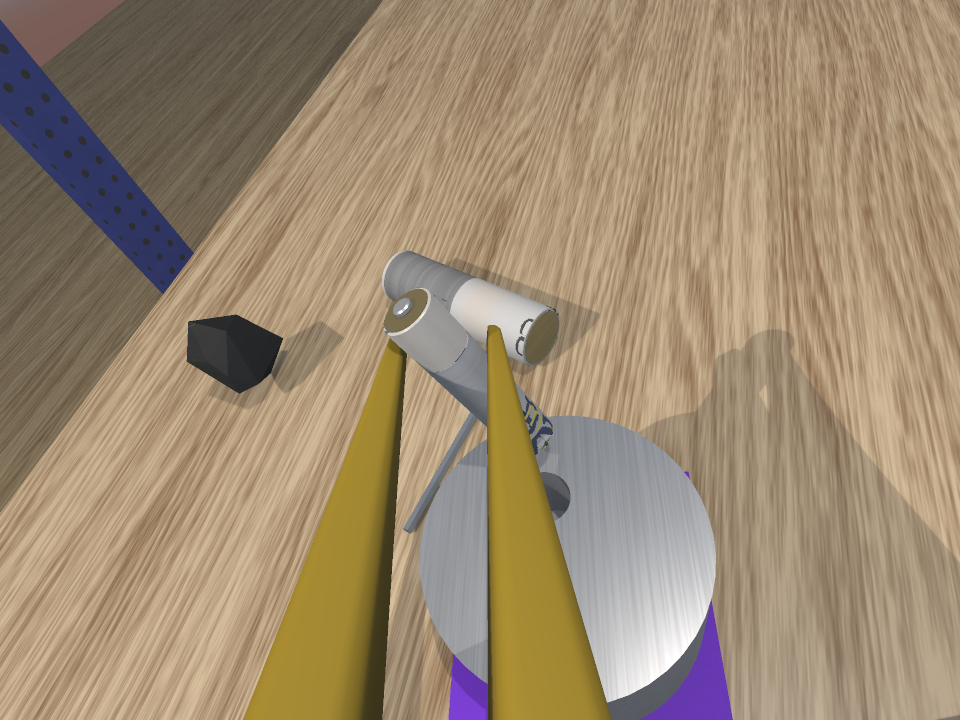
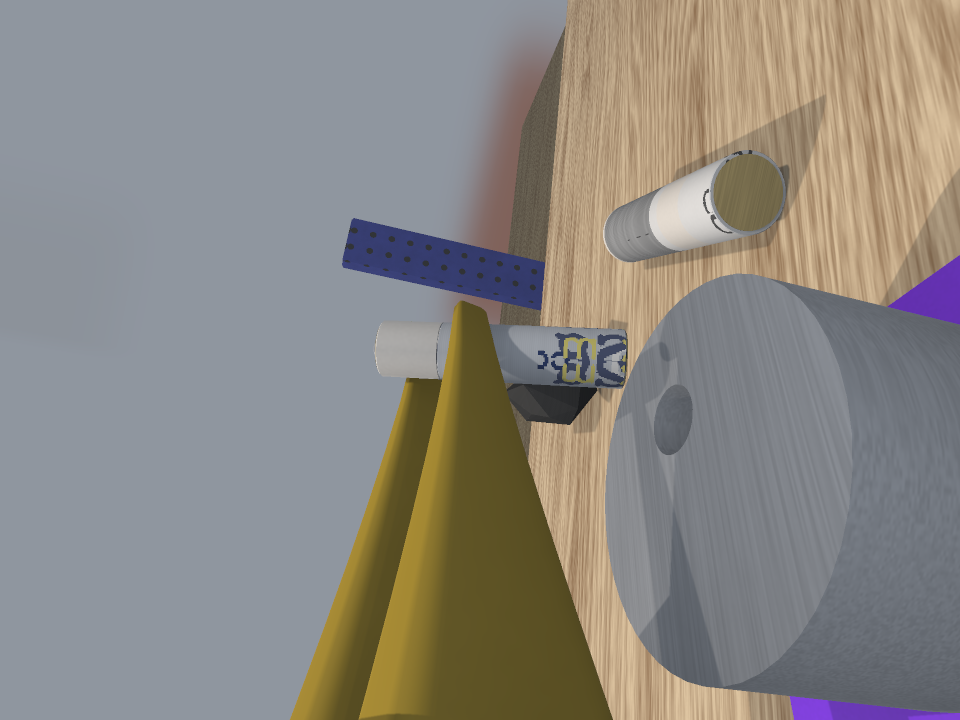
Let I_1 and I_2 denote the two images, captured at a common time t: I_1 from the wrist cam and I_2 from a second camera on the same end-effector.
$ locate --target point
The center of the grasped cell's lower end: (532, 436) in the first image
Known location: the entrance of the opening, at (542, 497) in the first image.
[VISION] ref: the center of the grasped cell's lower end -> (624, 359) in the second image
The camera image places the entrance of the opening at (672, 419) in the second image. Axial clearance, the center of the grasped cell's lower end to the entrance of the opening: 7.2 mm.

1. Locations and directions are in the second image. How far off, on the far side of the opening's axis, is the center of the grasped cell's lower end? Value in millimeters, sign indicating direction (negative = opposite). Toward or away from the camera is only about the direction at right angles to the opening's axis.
7
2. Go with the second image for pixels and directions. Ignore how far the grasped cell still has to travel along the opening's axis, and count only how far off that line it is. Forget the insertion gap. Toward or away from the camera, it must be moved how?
Toward the camera
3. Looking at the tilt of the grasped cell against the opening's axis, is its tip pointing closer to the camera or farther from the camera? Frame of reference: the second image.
Closer
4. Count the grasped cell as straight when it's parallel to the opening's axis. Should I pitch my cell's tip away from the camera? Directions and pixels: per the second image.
Yes.
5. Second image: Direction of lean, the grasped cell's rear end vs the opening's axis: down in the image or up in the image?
Down
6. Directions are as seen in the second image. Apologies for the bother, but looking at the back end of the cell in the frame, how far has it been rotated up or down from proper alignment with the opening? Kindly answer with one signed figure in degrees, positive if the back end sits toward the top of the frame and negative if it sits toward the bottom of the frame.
-9°
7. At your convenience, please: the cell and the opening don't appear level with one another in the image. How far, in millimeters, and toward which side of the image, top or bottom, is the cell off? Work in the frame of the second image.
Toward the top, 8 mm
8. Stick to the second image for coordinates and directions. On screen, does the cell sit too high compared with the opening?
Yes
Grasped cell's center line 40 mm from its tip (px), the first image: (419, 324)
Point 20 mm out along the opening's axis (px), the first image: (526, 452)
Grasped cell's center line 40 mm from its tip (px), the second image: (403, 349)
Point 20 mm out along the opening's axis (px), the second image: (558, 397)
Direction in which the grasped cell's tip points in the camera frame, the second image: [0.99, 0.05, -0.15]
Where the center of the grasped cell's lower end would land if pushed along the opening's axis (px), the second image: (662, 367)
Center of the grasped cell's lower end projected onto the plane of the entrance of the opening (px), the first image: (538, 452)
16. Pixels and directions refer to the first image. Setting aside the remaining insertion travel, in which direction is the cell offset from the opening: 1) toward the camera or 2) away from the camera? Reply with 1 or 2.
2
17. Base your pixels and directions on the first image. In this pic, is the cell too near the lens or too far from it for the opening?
Too far
